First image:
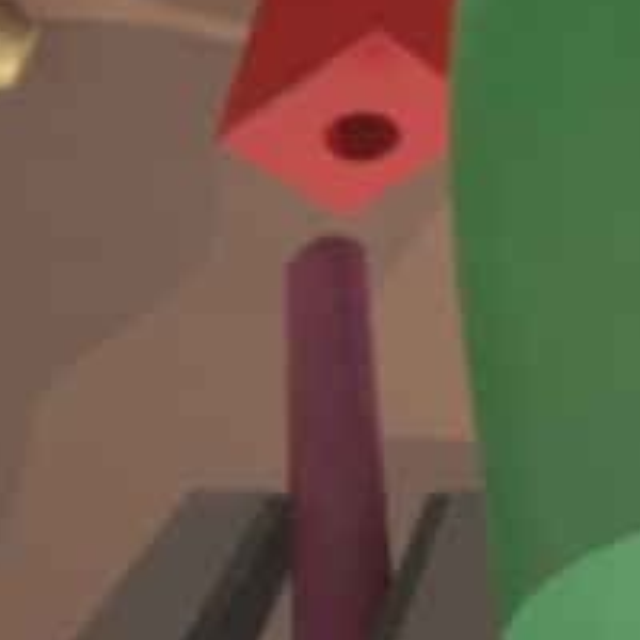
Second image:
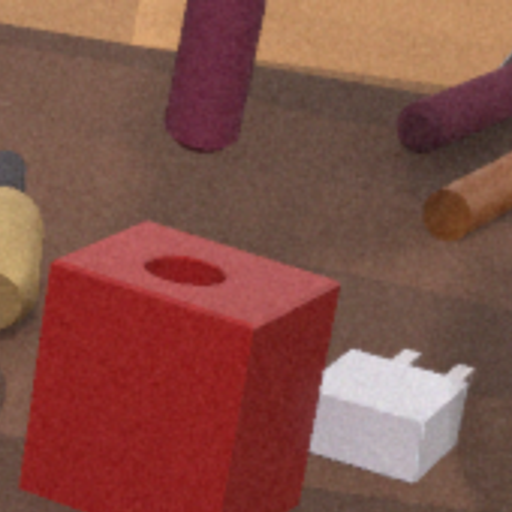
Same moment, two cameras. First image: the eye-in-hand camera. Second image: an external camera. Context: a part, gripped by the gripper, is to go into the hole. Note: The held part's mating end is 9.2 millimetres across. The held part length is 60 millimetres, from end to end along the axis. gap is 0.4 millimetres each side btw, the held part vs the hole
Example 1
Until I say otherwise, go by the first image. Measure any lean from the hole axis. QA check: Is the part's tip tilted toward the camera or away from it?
The tip is tilted 2° toward the camera.
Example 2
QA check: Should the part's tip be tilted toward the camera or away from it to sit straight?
The tip should be tilted 2° away from the camera.
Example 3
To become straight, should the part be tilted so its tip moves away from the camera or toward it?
It should be tilted so its tip moves away from the camera.
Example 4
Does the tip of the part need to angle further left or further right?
Further right
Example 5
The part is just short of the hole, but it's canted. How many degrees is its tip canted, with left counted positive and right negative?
+13°
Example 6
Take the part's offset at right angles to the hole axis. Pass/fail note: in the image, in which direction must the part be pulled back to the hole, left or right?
Right
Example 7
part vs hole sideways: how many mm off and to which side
1.9 mm, left
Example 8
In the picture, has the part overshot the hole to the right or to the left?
It has overshot to the left.
